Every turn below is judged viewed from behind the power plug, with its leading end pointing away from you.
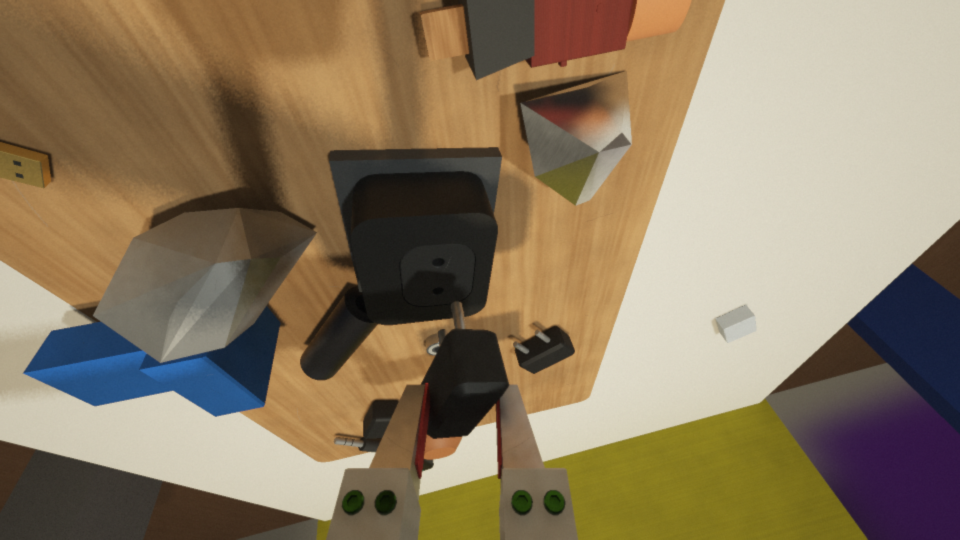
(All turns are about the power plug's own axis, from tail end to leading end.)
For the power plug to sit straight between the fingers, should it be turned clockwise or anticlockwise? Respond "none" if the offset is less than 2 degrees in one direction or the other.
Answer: Anticlockwise
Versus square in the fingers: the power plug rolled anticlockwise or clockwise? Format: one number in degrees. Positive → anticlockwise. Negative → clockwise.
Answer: -21
